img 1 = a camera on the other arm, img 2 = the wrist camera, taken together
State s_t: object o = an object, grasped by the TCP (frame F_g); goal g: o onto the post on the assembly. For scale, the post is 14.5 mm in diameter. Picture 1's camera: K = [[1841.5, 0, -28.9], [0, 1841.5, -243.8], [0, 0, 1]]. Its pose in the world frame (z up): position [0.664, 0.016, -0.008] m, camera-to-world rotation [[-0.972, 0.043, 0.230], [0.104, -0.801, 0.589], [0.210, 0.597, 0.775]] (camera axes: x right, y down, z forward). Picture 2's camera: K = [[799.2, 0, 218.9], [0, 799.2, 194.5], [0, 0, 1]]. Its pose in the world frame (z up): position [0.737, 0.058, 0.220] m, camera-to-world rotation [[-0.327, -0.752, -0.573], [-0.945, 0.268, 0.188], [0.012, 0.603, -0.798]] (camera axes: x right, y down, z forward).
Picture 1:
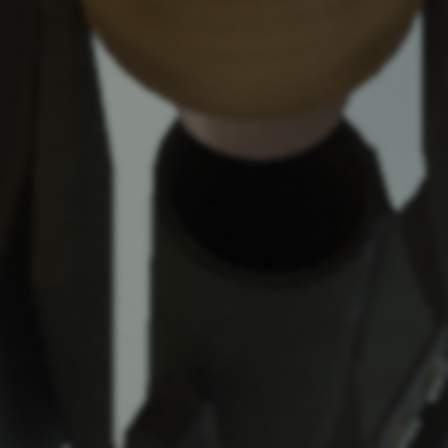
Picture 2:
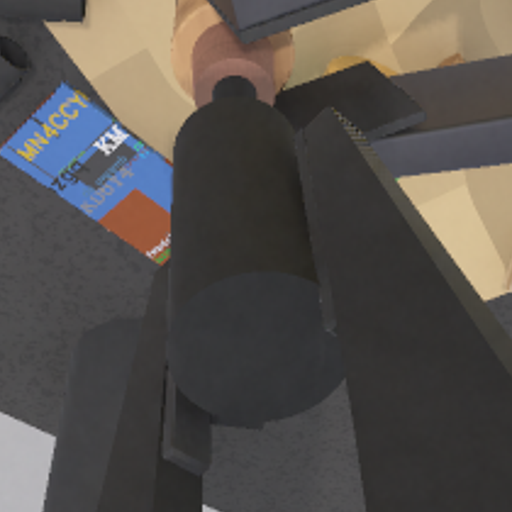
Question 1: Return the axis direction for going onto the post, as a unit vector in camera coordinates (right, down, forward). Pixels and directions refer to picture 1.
[-0.16, -0.60, -0.78]
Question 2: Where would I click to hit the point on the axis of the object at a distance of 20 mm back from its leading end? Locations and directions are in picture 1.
[252, 293]
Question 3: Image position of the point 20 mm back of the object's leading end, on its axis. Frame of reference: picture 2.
[244, 225]
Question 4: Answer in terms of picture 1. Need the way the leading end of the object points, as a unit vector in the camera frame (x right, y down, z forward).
[-0.06, -0.65, -0.75]
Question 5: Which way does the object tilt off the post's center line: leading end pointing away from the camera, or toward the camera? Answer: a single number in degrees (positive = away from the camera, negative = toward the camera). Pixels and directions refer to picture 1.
3.3
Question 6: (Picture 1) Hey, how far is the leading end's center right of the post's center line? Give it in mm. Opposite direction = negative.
-0.1
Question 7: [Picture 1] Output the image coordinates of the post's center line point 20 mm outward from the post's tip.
[273, 238]
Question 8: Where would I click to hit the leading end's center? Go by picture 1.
[266, 180]
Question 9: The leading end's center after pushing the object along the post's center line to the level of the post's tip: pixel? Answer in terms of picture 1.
[262, 128]
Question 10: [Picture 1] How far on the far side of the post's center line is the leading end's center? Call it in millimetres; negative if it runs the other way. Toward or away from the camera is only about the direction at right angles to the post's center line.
0.1
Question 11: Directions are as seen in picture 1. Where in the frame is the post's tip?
[263, 129]
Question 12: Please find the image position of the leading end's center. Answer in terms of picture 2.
[235, 154]
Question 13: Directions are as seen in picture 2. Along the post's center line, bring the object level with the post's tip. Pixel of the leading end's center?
[234, 123]
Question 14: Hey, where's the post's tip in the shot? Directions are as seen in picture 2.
[235, 123]
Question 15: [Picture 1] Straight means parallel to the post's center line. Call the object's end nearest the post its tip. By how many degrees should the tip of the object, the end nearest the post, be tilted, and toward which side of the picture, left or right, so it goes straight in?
5.8° to the left
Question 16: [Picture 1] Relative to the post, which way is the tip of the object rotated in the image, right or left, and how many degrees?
Right, 5.8 degrees
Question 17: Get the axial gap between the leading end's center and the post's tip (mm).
9.1
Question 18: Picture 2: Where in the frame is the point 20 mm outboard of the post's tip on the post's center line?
[238, 198]
